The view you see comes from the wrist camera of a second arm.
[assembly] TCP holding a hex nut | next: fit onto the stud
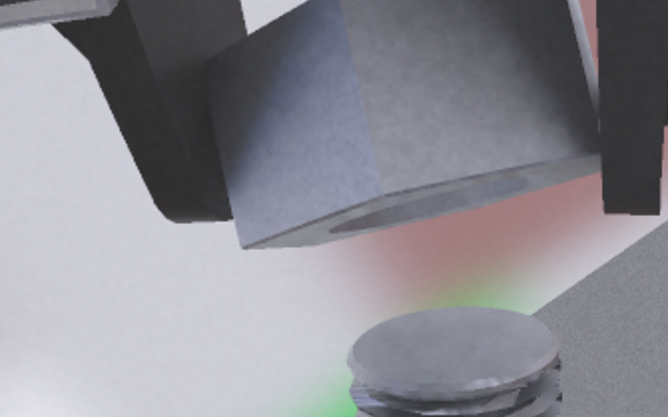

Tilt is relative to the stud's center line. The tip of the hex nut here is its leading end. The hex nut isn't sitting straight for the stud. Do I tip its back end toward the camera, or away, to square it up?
Toward
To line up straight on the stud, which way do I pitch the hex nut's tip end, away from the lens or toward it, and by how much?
Away from the lens, 19.4°
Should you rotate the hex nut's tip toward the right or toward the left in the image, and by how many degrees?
Toward the left, 10.2°
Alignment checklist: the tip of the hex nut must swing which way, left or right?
left
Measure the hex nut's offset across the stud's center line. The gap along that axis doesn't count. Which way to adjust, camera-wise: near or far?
Near.
